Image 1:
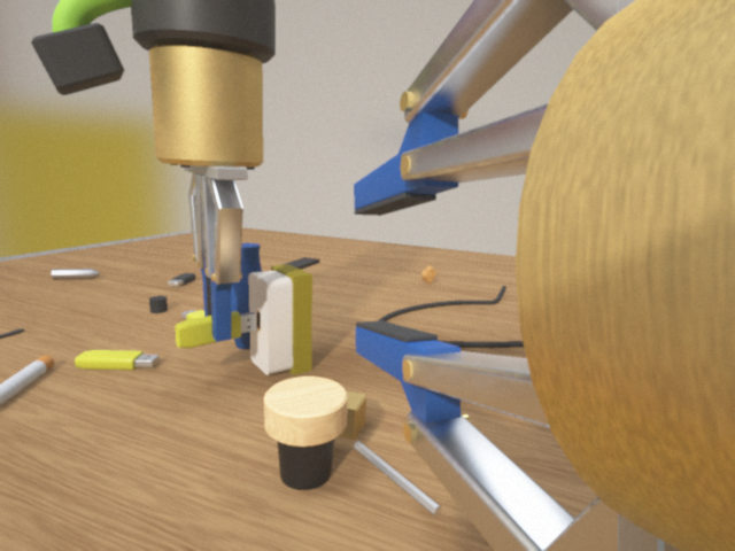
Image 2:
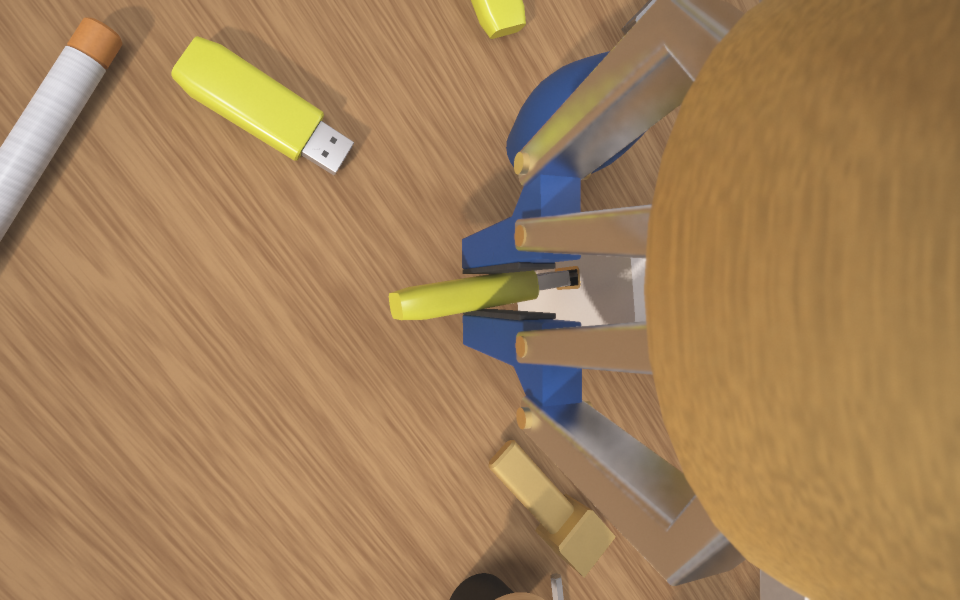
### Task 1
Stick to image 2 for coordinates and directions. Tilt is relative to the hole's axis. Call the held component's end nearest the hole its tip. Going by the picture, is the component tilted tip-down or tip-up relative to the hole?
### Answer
tip-up
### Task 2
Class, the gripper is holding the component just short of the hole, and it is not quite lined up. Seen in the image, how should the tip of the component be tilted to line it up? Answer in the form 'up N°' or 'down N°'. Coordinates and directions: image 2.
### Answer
down 5°
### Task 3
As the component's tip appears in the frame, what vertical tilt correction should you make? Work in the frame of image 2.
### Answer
Tip tilted down
